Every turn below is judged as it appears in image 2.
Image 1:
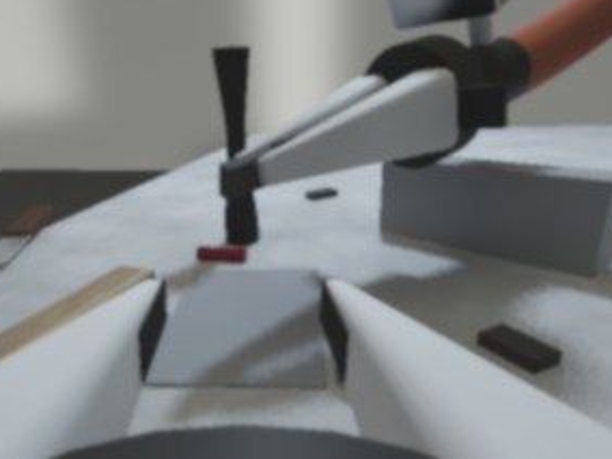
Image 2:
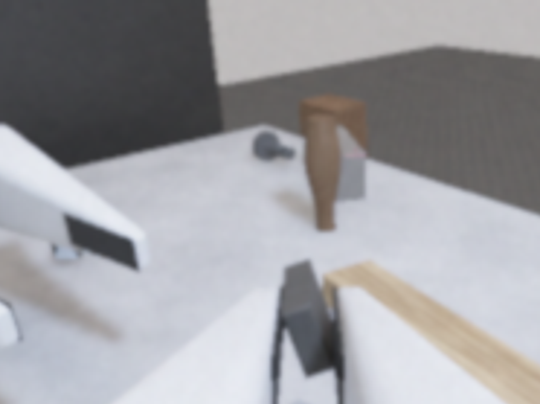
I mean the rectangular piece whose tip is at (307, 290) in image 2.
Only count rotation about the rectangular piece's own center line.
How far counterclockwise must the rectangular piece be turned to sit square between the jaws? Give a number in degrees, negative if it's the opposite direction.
-20
